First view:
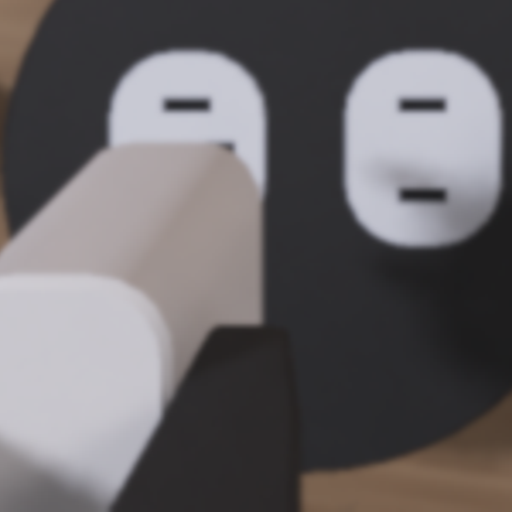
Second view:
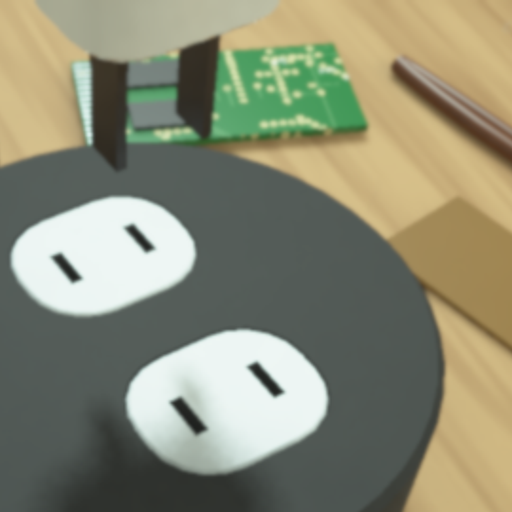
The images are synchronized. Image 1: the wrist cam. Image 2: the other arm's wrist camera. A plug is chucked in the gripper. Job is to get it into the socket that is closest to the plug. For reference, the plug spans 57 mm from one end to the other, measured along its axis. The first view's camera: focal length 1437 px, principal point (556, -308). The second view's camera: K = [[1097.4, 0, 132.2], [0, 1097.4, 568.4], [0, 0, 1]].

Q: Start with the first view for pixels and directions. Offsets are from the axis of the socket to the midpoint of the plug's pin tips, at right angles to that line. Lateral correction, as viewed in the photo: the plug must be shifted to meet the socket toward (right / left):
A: Left
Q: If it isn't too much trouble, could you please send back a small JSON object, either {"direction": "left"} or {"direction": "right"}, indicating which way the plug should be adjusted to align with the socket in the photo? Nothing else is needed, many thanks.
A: {"direction": "left"}
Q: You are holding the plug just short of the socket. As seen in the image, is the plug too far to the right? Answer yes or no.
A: Yes
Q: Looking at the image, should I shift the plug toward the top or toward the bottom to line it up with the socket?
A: Shift it toward the bottom of the image.
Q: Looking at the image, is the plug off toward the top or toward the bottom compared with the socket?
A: It's off toward the top of the image.
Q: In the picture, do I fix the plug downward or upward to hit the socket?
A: Fix it downward in the picture.
